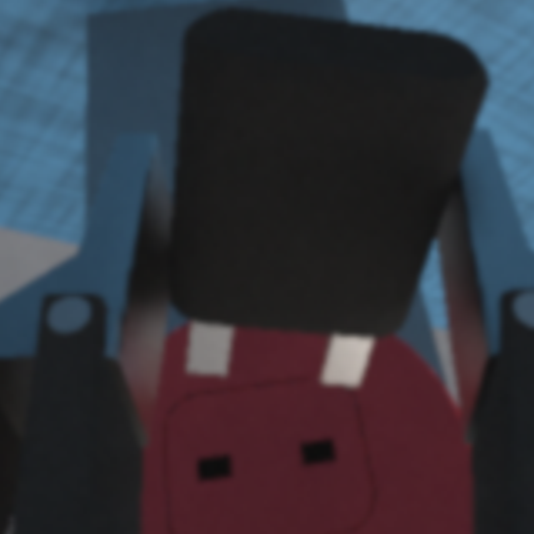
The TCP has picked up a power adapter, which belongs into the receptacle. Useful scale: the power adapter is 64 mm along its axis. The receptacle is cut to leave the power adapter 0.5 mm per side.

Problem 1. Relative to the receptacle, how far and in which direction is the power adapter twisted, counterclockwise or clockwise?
It's twisted 9° clockwise.
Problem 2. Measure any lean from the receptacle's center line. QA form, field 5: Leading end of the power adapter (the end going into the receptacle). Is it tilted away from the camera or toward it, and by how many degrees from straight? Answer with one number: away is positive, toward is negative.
-11°
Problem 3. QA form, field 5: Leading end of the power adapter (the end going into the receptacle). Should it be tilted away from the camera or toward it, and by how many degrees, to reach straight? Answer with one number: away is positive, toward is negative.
11°
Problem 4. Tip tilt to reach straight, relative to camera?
11° away from the camera.
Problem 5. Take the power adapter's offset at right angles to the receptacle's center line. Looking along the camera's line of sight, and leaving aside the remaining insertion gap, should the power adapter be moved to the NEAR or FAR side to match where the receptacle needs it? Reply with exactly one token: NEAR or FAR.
FAR
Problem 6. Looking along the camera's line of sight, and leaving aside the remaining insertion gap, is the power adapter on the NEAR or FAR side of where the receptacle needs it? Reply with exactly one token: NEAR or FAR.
NEAR
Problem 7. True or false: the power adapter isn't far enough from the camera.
True
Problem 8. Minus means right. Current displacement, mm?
-3.1 mm
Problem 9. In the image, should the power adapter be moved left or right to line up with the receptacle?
Left
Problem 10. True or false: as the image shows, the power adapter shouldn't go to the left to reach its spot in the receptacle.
False
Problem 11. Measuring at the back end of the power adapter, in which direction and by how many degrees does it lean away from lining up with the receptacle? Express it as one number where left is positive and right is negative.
-11°
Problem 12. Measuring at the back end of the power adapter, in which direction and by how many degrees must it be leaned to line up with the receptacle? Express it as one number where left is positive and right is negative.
+11°
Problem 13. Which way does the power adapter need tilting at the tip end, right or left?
Right
